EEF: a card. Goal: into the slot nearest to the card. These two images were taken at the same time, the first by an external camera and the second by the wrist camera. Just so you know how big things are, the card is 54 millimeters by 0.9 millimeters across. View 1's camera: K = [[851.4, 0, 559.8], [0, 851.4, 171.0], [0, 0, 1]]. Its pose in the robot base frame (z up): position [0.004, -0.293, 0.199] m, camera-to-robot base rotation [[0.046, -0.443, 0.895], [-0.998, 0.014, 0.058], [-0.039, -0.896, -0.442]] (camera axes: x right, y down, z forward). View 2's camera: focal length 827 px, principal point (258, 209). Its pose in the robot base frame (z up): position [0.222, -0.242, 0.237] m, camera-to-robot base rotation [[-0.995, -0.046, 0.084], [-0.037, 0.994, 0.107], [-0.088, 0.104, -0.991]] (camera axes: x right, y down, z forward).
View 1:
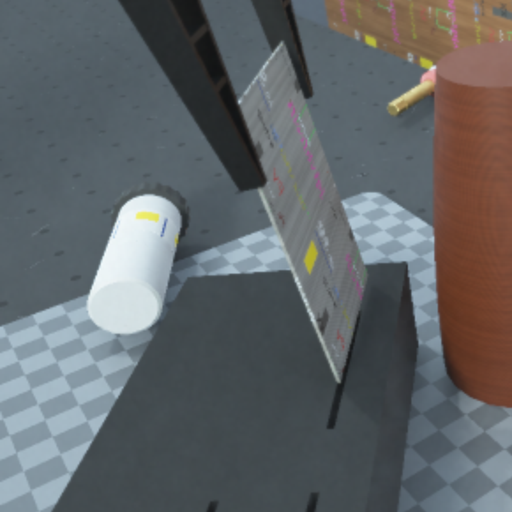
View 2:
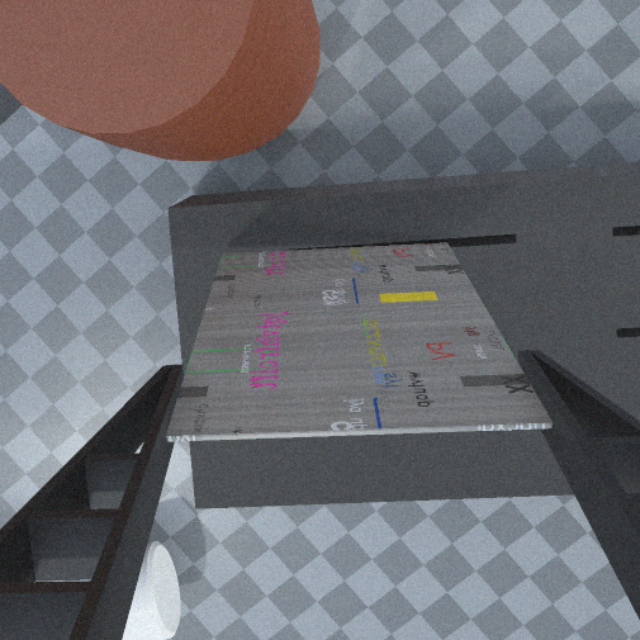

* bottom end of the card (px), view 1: (354, 324)
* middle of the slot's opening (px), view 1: (345, 363)
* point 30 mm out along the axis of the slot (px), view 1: (330, 279)
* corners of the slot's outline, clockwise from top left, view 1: (355, 310), (361, 310), (334, 428), (326, 428)
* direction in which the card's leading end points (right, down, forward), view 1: [0.19, 0.87, 0.47]
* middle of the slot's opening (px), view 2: (399, 246)
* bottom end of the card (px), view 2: (333, 249)
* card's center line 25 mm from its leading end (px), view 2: (338, 285)
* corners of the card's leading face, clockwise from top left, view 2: (227, 253), (441, 242), (441, 246), (228, 256)
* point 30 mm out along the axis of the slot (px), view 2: (411, 267)
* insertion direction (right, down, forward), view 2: [0.09, -0.10, 0.99]
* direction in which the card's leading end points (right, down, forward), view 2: [0.05, -0.25, 0.97]
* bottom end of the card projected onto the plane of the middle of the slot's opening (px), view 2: (333, 248)
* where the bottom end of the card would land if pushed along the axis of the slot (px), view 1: (355, 331)
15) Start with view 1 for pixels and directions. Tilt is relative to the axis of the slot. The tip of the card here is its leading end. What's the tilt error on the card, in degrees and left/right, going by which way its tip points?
9° right
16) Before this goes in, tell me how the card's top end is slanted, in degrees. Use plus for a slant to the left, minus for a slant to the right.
+9°
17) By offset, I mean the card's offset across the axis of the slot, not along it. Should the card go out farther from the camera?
No
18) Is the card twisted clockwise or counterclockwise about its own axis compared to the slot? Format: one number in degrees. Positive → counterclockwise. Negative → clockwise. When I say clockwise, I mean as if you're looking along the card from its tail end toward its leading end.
-1
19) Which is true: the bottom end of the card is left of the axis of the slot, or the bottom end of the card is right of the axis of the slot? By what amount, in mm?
5 mm right
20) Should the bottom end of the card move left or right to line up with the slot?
left
